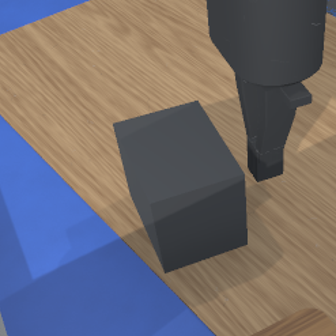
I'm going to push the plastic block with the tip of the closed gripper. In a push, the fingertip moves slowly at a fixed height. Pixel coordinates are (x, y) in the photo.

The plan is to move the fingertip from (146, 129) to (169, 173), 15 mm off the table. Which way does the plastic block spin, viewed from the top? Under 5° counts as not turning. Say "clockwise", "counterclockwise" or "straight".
straight

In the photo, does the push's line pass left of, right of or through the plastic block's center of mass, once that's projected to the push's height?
Through it

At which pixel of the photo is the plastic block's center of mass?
(181, 185)

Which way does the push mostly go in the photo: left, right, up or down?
down
